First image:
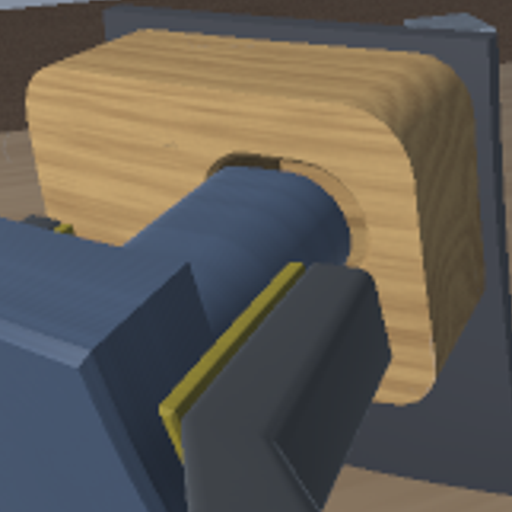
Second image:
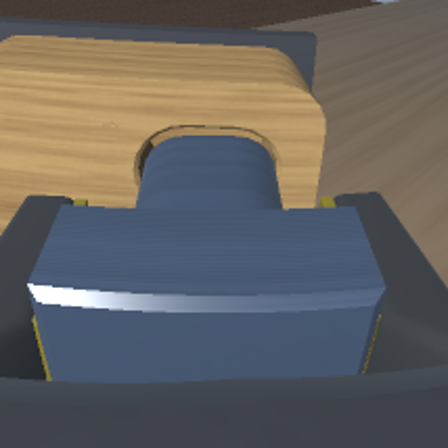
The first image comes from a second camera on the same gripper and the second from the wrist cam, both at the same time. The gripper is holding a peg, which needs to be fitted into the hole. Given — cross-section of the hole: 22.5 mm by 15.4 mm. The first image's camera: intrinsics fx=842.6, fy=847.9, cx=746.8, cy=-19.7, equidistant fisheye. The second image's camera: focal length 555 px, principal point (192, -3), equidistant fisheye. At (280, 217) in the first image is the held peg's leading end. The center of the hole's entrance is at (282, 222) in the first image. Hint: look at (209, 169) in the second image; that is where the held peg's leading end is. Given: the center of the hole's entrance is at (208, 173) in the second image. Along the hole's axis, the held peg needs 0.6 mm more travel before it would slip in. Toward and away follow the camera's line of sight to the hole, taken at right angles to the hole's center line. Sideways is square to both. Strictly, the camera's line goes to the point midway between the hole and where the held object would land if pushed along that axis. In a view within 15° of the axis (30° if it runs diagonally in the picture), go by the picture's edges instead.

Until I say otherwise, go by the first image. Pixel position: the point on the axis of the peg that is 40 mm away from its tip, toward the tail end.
(66, 428)
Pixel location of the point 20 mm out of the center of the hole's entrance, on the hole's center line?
(191, 305)
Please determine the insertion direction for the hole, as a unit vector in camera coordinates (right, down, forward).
[0.00, -0.18, 0.98]
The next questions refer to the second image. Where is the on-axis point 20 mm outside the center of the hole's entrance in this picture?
(211, 245)
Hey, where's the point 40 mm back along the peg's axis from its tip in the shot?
(206, 366)
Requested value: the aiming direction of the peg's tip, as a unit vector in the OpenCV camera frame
[0.03, -0.23, 0.97]
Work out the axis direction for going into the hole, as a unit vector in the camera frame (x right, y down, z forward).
[0.00, -0.18, 0.98]
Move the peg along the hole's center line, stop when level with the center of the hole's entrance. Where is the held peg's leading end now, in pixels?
(209, 168)
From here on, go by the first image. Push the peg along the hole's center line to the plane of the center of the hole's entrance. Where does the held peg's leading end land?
(282, 215)
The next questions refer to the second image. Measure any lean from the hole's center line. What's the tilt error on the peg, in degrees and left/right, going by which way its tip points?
2° right
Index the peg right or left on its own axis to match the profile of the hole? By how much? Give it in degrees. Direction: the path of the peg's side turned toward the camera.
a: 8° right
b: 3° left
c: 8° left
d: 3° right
d
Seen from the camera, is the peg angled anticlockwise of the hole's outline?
Yes
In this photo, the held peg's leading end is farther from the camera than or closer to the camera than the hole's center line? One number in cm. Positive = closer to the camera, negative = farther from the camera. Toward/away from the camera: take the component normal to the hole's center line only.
0.1
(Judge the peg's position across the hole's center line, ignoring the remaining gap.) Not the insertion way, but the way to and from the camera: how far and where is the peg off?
1 mm too close to the camera
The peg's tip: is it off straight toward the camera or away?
Toward, by 3°.
